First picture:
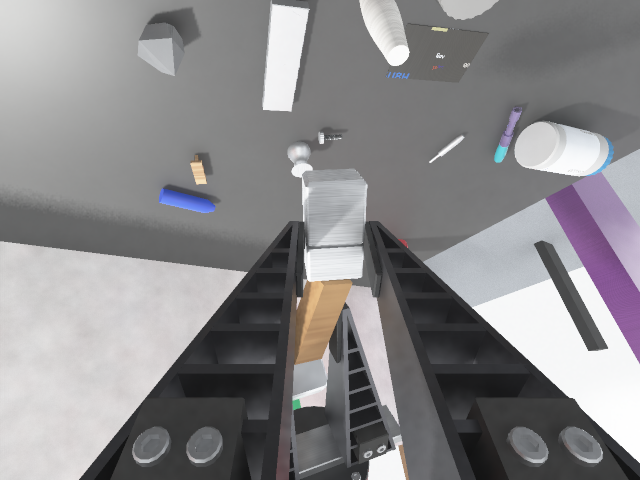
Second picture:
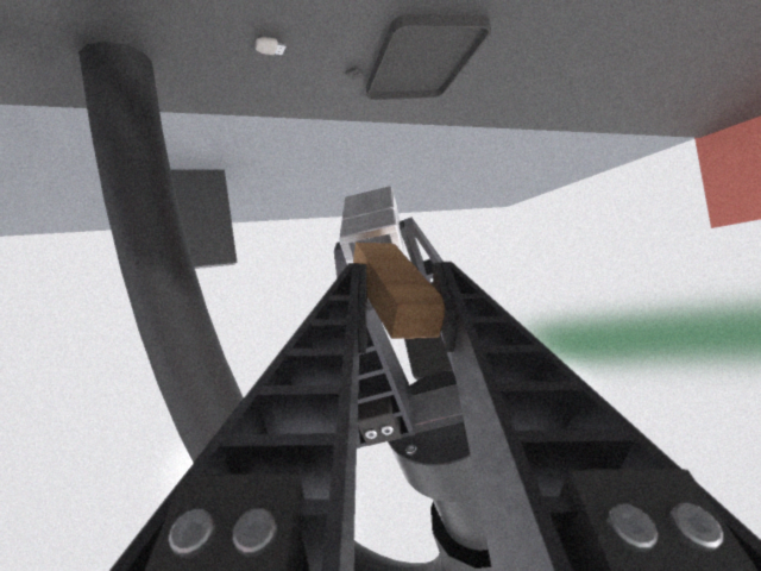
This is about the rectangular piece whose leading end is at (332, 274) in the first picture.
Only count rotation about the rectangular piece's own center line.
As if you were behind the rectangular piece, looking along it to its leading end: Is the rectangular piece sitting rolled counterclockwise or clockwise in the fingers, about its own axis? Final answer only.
Clockwise
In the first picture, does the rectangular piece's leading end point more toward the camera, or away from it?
Toward
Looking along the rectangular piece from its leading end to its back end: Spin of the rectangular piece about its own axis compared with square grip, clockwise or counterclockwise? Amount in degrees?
Counterclockwise, 10 deg
